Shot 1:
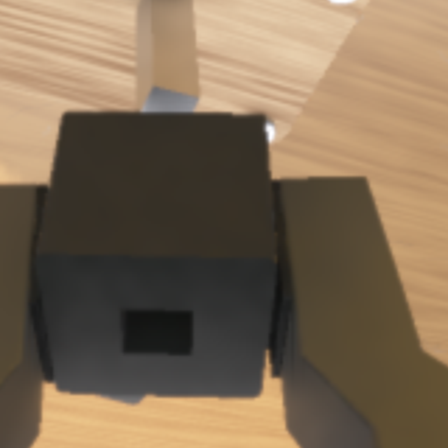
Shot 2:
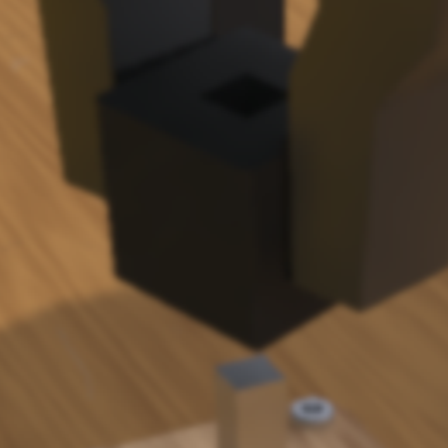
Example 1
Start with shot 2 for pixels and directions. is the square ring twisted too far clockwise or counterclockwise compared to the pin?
counterclockwise

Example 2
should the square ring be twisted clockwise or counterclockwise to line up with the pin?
clockwise

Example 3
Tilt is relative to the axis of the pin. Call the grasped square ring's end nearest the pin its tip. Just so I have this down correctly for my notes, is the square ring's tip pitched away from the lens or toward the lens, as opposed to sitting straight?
Away

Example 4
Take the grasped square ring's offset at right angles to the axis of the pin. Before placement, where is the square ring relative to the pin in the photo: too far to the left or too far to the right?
It's too far to the right.

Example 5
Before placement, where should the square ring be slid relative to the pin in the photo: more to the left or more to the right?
It should be slid more to the left.

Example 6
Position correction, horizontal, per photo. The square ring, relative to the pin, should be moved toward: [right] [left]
Left
